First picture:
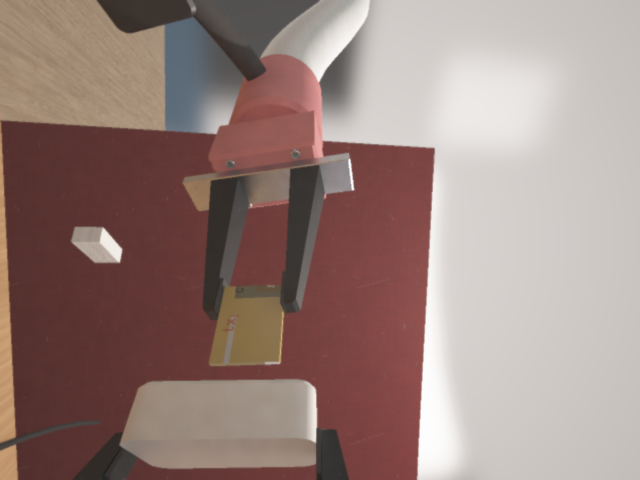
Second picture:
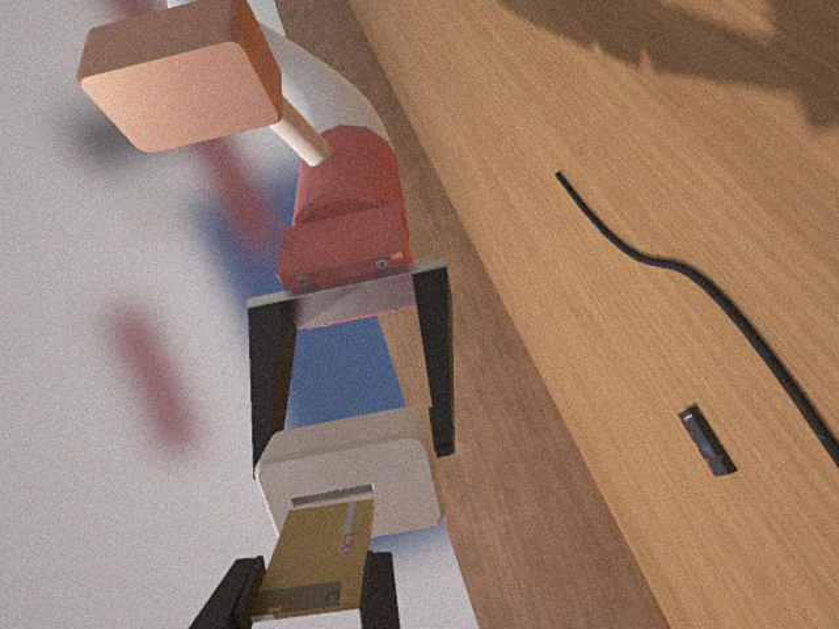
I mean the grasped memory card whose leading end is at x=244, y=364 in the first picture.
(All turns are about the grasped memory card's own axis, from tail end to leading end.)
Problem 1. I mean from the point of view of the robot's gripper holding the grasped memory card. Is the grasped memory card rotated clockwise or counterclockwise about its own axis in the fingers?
counterclockwise
